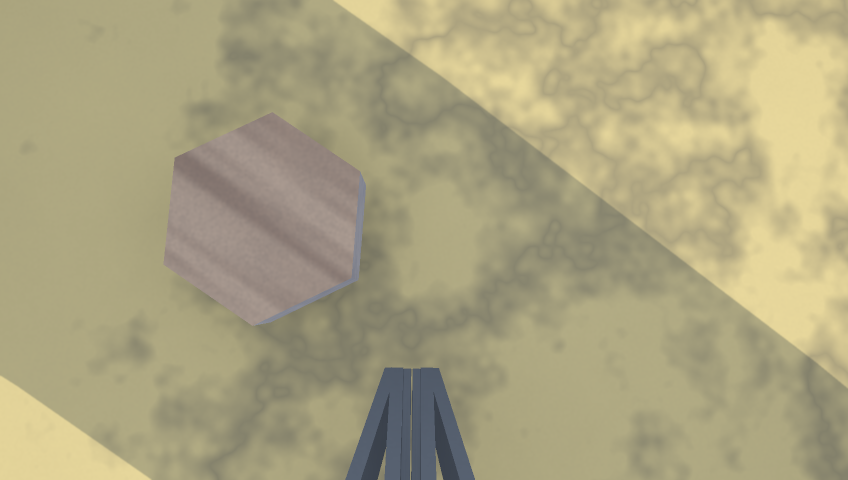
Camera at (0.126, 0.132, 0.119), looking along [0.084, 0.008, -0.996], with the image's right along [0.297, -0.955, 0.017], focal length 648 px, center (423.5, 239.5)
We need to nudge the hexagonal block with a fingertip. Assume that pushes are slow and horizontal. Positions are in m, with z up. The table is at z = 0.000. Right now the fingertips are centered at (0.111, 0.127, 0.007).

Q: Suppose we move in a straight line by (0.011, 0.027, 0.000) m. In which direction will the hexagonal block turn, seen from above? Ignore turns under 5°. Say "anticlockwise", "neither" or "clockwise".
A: clockwise
